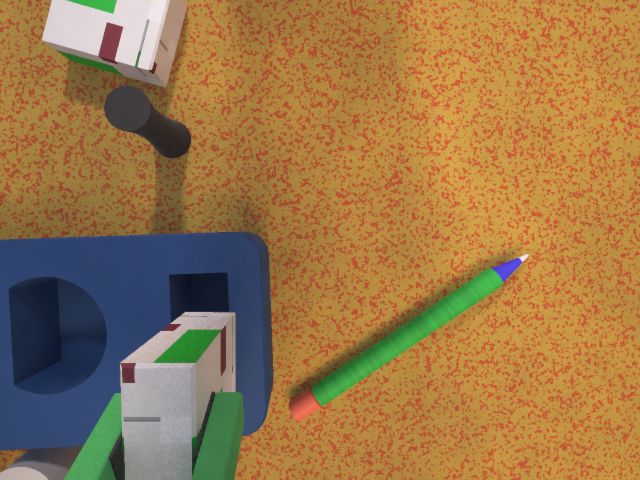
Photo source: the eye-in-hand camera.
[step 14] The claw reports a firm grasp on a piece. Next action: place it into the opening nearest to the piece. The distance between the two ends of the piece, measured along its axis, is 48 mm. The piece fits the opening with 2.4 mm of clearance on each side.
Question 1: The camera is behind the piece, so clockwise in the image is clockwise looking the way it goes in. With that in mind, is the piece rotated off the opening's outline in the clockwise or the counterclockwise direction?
It's rotated off in the clockwise direction.
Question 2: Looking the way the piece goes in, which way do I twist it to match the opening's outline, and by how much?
Counterclockwise, 3°
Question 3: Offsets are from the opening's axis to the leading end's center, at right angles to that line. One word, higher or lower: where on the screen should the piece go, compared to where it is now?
higher
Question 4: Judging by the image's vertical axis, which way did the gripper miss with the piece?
Down
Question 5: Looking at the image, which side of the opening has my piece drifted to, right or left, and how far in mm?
Right, 6.9 mm
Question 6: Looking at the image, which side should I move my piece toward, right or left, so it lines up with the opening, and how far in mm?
Left, 6.9 mm
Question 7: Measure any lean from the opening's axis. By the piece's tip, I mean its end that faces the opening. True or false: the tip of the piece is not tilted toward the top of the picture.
False
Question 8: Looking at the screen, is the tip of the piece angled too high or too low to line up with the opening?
Too high
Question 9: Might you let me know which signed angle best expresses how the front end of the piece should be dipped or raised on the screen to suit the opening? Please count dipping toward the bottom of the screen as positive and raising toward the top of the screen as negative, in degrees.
+3°
